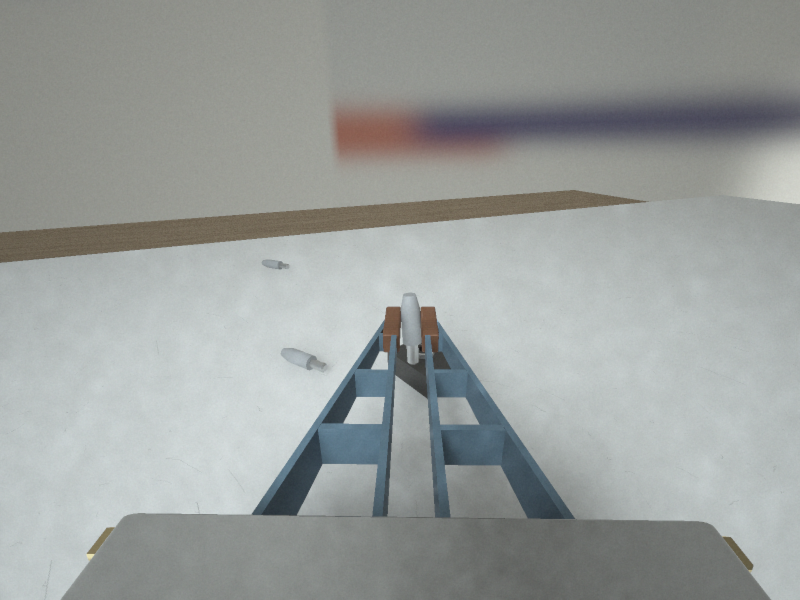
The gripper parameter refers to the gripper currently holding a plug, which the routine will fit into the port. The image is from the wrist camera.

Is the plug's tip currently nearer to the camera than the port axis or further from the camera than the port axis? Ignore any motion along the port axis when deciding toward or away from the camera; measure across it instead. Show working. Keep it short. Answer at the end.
Tip at (413, 362), port at (423, 348)
Gap along the axis ≈ 11.7 mm
Pushed straight in, it lands at (413, 382)
Its miss has a component of 33.8 px nearer to the camera
Scale that way ≈ 1.05 px/mm
Offset = 33.8 / 1.05 = 32.2 mm
Final answer: nearer
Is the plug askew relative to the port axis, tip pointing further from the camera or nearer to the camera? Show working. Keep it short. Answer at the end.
If it were straight, the plug would be seen about 57° from end-on
It's seen about 62° from end-on
Its back end leans 62 - 57 = 5° further from the camera, so its tip points nearer to the camera
Final answer: nearer
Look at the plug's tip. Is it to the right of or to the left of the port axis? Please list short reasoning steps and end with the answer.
Tip at (413, 362), port at (423, 348)
Gap along the axis ≈ 11.7 mm
Pushed straight in, it lands at (413, 382)
Its miss has a component of 10.3 px to the left
Scale that way ≈ 1.87 px/mm
Offset = 10.3 / 1.87 = 5.5 mm
Final answer: left
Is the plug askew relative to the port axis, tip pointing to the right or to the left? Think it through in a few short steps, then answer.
Tip at (413, 362)
30 mm back along its center line: (410, 304)
If it were straight, that would be at (413, 306)
The difference has a component of 3.4 px to the left
At about 2.2 px/mm, that's 3.4 / 2.2 = 1.5 mm
Its back end leans asin(1.5 / 30) = 3° that way, so its tip points to the right
Final answer: right
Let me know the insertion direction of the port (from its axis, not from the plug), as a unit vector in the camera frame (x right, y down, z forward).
[0.01, 0.92, 0.40]
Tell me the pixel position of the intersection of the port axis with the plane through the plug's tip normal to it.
(424, 330)
